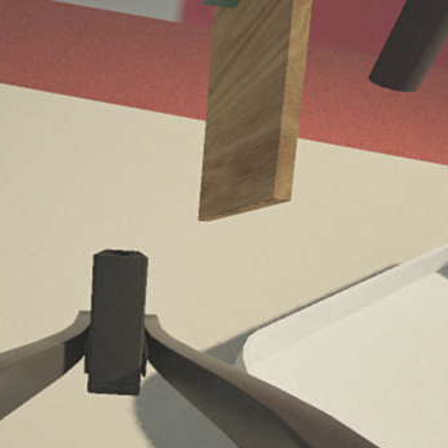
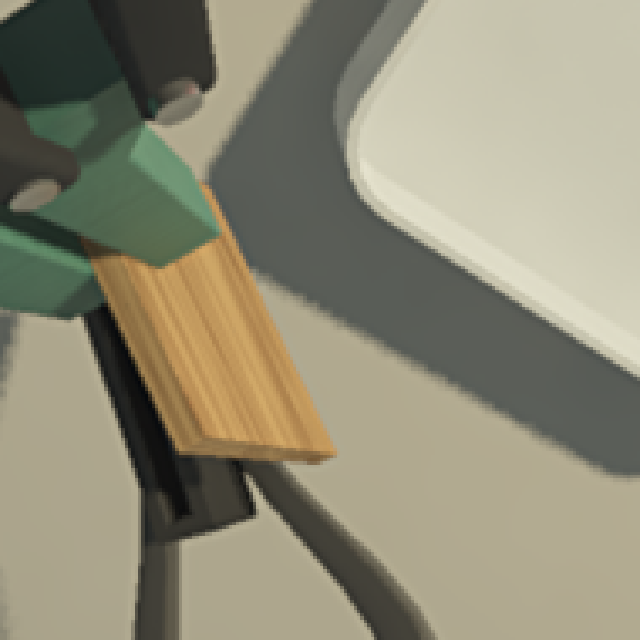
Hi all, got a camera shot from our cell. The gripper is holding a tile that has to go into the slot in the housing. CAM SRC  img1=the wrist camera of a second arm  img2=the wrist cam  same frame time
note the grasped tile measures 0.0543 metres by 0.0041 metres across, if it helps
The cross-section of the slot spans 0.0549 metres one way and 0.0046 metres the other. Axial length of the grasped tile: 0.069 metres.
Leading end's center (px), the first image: [233, 213]
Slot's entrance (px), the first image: [121, 252]
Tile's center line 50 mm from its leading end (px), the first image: [250, 25]
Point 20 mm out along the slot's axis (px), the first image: [125, 181]
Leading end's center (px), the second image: [263, 325]
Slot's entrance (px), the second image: [135, 386]
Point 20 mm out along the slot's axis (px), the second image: [92, 380]
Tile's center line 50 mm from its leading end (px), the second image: [157, 271]
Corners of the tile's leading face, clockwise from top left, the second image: [190, 199], [209, 189], [338, 454], [318, 465]
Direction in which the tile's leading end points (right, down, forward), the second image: [0.22, 0.03, 0.98]
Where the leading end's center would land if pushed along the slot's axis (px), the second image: [281, 332]
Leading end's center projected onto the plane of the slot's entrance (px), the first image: [229, 258]

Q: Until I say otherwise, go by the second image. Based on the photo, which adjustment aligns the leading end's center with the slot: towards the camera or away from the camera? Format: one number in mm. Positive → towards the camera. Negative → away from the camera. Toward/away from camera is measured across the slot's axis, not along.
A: -27

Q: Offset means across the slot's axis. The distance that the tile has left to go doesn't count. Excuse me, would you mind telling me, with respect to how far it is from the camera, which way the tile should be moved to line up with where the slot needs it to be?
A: Farther from the camera

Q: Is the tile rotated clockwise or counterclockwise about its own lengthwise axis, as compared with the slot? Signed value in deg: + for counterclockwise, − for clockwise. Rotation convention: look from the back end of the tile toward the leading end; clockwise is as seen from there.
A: 7

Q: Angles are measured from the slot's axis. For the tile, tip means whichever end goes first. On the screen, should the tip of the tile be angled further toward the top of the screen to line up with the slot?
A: Yes

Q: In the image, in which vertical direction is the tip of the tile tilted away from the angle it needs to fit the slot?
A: Down

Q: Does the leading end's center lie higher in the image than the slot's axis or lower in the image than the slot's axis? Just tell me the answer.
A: Higher

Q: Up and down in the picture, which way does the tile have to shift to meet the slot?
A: Down
